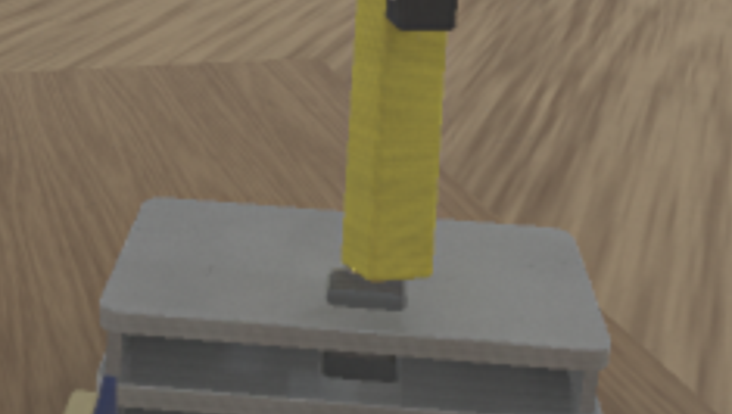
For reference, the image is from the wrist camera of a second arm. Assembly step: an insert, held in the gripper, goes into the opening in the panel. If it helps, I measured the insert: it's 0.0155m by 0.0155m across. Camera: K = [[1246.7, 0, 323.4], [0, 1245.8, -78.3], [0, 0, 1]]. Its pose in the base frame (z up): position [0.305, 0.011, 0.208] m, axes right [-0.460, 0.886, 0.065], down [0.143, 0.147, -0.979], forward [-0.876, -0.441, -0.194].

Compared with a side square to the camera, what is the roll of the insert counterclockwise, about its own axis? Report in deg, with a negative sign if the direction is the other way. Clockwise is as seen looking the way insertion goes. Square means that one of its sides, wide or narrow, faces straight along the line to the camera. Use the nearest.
27
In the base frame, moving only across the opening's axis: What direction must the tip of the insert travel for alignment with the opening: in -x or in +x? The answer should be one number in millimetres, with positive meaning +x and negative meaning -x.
-3.6
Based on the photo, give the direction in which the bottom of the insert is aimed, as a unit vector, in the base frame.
[0.19, 0.10, -0.98]
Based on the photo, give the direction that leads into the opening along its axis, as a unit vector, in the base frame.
[0.00, 0.00, -1.00]
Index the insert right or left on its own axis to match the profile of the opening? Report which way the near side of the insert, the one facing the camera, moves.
Left
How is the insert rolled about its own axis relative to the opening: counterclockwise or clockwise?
Counterclockwise
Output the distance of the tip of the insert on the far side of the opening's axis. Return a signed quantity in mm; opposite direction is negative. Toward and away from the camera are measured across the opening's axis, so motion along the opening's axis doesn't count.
-5.6
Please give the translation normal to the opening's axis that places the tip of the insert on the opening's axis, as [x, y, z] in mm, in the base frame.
[-3.6, -5.7, 0.0]
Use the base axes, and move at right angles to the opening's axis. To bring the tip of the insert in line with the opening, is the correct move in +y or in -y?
-y
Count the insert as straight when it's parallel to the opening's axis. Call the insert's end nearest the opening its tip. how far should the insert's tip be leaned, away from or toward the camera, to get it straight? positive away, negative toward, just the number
+12°
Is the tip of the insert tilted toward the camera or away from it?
toward
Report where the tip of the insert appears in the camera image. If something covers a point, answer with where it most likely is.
[385, 271]
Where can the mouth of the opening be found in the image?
[366, 288]
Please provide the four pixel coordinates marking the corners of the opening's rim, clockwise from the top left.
[329, 267], [403, 273], [405, 310], [326, 304]
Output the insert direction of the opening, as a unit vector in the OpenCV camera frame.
[-0.07, 0.98, 0.19]
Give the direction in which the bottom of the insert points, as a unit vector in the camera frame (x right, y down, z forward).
[-0.06, 1.00, -0.02]
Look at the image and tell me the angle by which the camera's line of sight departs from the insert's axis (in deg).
76 degrees
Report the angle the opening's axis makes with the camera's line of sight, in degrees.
63 degrees
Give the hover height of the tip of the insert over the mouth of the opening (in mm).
7.3 mm
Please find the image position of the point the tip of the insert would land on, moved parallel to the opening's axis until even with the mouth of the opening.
[383, 303]
